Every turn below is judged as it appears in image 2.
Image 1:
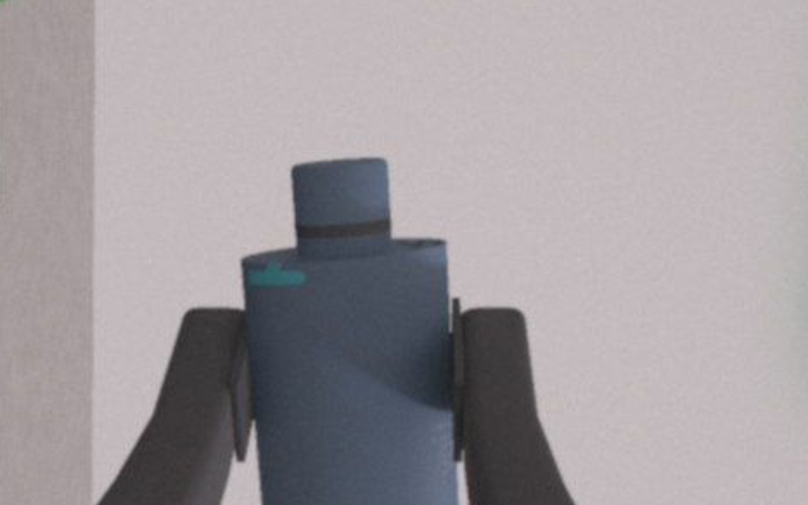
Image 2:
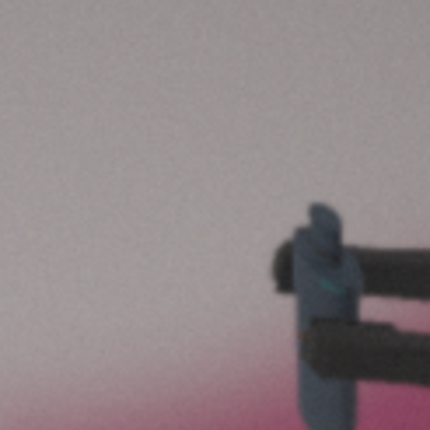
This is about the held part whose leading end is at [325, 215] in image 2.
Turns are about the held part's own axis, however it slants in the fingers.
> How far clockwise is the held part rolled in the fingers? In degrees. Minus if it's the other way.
-13
